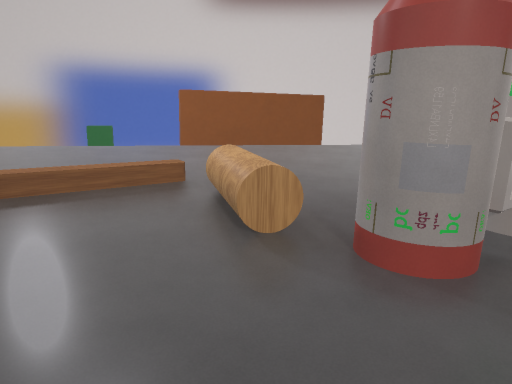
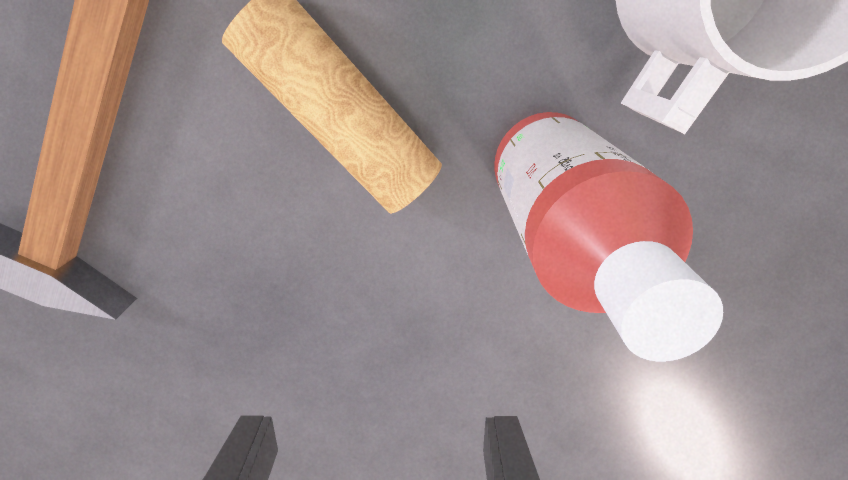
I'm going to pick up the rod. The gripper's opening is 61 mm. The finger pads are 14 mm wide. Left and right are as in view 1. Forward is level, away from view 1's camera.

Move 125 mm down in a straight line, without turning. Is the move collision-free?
Yes
